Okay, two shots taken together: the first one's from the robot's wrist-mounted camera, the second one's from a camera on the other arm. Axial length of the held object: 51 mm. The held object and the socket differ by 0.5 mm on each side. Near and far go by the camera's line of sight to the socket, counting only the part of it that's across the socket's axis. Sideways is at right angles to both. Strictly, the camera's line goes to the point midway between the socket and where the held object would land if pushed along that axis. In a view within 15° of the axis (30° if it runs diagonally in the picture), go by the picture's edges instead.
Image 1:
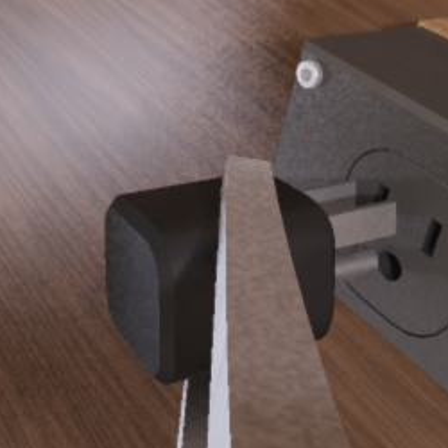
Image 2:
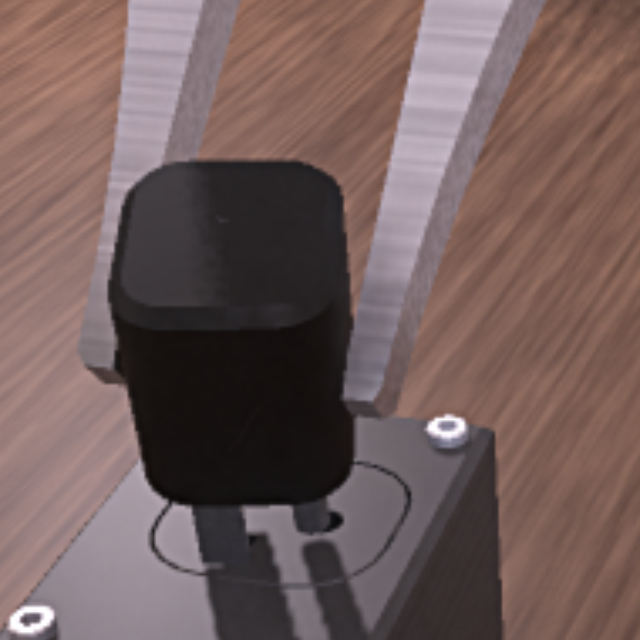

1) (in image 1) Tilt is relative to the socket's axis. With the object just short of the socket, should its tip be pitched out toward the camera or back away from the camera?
Back away from the camera
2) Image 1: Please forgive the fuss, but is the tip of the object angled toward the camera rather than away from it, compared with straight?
Yes
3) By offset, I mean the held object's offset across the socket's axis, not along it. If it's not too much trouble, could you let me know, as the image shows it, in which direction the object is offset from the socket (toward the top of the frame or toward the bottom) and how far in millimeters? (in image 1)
Toward the top of the frame, 3.6 mm
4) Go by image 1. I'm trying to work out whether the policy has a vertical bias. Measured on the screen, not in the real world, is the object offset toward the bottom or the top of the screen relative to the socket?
Top
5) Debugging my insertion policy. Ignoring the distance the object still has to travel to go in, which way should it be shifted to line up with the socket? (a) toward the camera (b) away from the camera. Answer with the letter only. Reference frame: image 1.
a
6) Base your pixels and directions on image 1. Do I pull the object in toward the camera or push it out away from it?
Pull it in toward the camera, 3.2 mm.
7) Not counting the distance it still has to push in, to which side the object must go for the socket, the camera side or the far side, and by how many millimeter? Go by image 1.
To the camera side, 3.2 mm.
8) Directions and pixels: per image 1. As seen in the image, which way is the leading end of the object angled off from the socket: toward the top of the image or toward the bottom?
bottom
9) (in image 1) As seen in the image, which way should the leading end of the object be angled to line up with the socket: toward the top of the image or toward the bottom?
top
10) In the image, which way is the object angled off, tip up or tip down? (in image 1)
Tip down
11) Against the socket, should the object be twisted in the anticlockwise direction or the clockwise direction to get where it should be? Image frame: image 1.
clockwise
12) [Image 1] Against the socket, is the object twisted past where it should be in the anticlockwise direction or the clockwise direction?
anticlockwise
